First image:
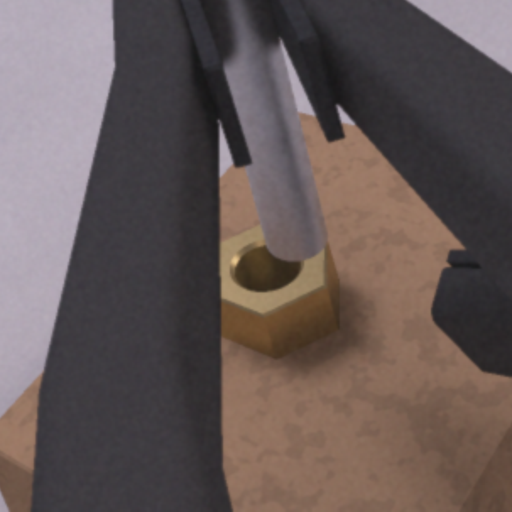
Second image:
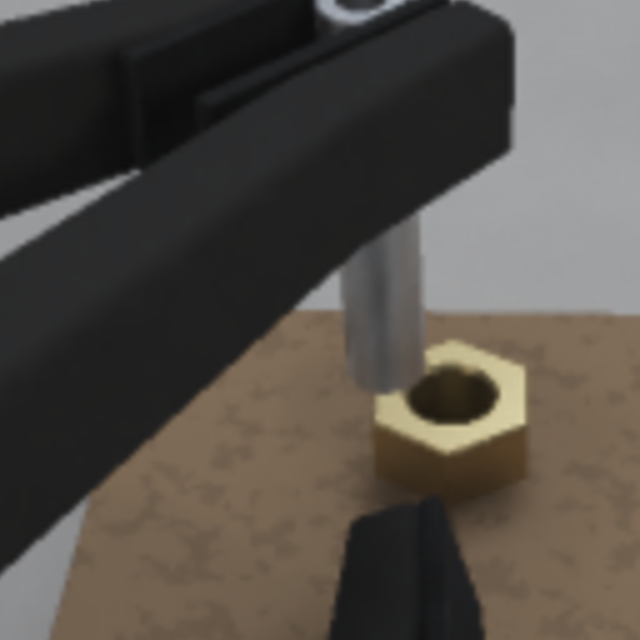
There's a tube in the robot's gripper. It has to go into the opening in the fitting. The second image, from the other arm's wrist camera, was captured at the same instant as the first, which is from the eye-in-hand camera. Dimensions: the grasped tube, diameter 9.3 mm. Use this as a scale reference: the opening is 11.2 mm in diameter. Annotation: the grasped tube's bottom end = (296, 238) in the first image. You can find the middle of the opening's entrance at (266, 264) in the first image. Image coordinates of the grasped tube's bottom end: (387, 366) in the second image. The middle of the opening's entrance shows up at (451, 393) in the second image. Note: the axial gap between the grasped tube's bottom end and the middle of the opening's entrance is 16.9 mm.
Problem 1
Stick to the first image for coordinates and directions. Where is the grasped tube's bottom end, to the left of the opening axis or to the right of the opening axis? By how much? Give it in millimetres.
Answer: 5.8 mm right
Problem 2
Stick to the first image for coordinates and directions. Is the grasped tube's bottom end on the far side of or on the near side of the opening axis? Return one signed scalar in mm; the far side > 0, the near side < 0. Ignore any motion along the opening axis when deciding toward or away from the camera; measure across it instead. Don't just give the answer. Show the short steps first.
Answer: The first image: tip at (296, 238), opening at (266, 264)
The second image: tip at (387, 366), opening at (451, 393)
Let g be the gap along the axis, d the offset away from the first image's camera, and s the offset to the right in the first image
s ≈ 5.8 mm
In the first image it looks 2.5 mm out along the axis: 0.75 g + 0.66 d - 0.01 s = 2.5
In the second image it looks -7.5 mm across the axis (right is positive): 0.74 d + 0.67 s = -7.5
Solving: g = 17.0 mm, d = -15.4 mm
=> -15.4
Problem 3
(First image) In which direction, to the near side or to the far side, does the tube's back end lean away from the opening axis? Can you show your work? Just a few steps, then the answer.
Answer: If it were straight, the tube would be seen about 49° from end-on
It's seen about 47° from end-on
Its back end leans 49 - 47 = 2° to the near side, so its tip points to the far side
=> near side
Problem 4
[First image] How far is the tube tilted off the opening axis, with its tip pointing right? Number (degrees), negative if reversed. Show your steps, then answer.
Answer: Tip at (296, 238)
30 mm back along its center line: (255, 80)
If it were straight, that would be at (248, 76)
The difference has a component of 5.6 px right
At about 7.14 px/mm, that's 5.6 / 7.14 = 0.8 mm
Its back end leans asin(0.8 / 30) = 2° that way, so its tip points left
=> -2
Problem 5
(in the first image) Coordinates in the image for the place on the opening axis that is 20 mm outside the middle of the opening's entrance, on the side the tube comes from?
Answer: (236, 170)
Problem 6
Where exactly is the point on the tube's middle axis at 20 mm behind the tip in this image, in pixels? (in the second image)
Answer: (377, 233)
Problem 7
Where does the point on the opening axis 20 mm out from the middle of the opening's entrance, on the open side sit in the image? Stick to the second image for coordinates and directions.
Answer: (450, 270)
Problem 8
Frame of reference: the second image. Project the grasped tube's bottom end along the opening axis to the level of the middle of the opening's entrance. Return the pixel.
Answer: (391, 471)
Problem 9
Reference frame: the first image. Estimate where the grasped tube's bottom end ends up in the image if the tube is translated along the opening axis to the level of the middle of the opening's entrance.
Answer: (321, 322)
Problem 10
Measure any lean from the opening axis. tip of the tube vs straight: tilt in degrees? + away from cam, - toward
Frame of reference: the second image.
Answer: +3°
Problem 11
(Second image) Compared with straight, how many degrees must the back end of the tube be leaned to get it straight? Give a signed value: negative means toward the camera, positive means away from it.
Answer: +3°
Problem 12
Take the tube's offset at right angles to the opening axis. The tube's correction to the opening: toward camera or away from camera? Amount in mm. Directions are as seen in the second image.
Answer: Away from camera, 14.3 mm.
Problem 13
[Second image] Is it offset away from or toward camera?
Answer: Toward
